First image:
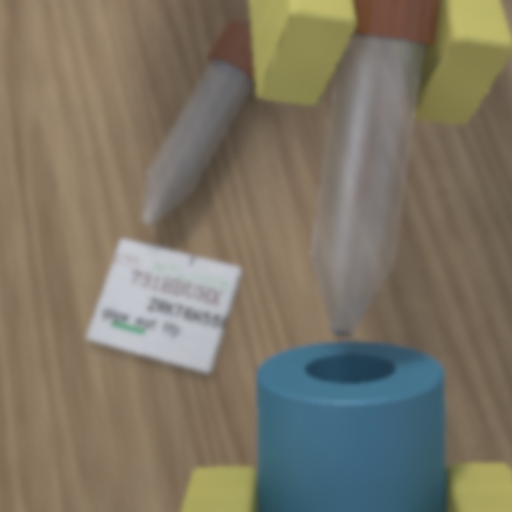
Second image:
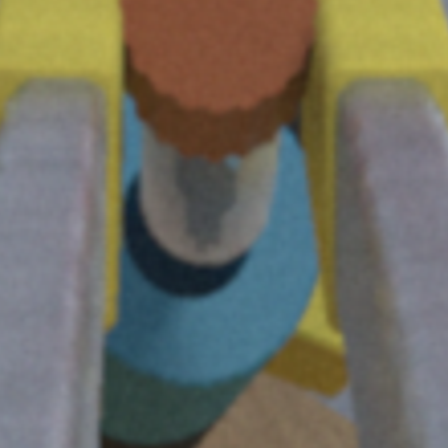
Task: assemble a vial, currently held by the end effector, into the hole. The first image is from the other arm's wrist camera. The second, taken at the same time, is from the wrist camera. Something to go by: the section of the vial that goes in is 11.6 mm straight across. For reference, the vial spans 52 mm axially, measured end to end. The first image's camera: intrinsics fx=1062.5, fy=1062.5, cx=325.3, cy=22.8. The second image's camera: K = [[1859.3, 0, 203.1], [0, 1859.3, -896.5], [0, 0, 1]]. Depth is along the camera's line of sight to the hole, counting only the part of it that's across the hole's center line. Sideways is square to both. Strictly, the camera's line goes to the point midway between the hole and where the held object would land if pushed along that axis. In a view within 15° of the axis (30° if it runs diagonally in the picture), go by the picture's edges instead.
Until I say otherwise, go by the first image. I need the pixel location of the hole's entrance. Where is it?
[350, 368]
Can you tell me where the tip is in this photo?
[341, 333]
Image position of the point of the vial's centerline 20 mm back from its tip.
[361, 191]
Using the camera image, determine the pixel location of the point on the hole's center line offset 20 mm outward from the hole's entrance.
[348, 224]
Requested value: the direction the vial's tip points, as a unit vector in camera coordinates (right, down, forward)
[-0.14, 0.99, -0.04]
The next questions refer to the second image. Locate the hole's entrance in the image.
[188, 220]
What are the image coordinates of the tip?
[204, 224]
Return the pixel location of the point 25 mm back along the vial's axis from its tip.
[210, 131]
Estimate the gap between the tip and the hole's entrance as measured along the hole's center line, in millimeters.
4.5
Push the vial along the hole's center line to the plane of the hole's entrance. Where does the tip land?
[195, 238]
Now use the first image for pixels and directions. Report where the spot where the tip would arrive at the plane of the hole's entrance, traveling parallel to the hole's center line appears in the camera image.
[341, 365]
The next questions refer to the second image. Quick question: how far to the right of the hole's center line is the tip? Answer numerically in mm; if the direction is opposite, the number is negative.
1.4
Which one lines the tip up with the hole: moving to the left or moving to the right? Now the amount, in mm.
1.4 mm left
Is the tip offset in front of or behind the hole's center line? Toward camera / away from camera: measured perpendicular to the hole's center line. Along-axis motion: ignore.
in front
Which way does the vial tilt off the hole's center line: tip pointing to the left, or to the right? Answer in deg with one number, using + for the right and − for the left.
8
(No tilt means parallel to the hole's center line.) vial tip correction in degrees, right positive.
-8
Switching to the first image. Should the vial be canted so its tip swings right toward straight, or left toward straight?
Right
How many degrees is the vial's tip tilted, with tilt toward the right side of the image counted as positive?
-9°
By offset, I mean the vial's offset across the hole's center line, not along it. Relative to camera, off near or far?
Far
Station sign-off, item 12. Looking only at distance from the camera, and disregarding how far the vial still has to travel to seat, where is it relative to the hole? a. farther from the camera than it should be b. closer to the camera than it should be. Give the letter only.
a
